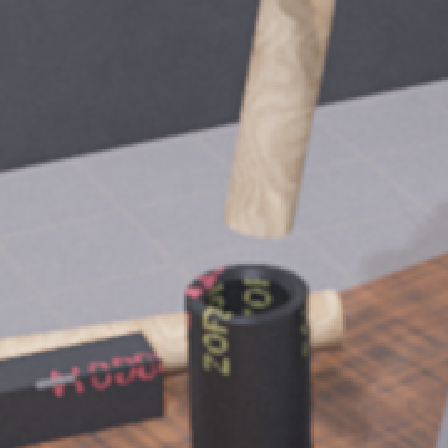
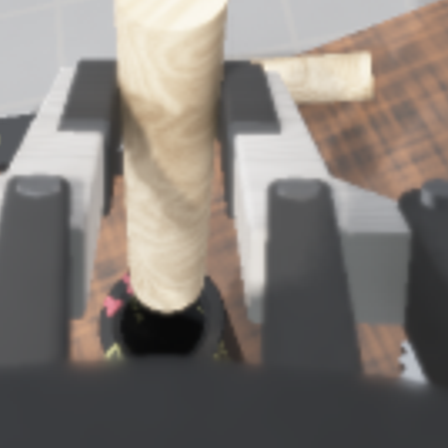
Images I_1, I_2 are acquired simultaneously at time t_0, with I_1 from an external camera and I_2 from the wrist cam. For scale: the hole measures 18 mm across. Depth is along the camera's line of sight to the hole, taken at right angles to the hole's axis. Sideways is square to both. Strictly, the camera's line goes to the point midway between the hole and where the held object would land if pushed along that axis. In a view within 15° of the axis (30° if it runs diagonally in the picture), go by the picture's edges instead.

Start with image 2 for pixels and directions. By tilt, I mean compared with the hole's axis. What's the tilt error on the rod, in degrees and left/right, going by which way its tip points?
10° left
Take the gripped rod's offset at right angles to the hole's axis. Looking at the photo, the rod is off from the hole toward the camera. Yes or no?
No
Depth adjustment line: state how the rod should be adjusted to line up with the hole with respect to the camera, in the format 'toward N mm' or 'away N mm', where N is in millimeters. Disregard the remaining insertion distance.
toward 1.4 mm
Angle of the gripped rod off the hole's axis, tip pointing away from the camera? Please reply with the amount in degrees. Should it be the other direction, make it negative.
+5
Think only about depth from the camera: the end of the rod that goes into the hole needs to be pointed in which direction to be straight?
Toward the camera
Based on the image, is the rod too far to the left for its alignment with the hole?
No
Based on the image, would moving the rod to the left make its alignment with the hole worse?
No
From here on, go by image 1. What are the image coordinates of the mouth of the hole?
(246, 291)
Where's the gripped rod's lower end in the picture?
(258, 223)
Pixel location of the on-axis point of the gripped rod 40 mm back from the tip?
(289, 49)
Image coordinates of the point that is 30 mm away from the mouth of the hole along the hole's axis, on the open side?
(242, 163)
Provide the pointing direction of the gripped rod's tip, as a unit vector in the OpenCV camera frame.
[-0.19, 0.93, 0.31]
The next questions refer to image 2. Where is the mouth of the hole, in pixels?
(161, 319)
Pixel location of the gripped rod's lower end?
(167, 274)
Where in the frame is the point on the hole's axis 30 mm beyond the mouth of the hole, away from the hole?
(130, 257)
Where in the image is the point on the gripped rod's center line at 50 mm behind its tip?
(169, 146)
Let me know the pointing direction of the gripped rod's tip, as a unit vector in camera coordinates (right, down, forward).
[-0.01, 0.62, 0.78]
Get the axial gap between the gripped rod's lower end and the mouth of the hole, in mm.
13.9 mm
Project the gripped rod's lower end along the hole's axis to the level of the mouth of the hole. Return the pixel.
(179, 301)
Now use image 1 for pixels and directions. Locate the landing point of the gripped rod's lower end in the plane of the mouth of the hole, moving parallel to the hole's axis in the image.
(260, 281)
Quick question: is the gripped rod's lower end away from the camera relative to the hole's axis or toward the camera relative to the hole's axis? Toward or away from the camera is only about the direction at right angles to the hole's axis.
away
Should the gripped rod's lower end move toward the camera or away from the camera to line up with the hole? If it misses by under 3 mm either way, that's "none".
toward
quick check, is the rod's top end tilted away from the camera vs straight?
yes
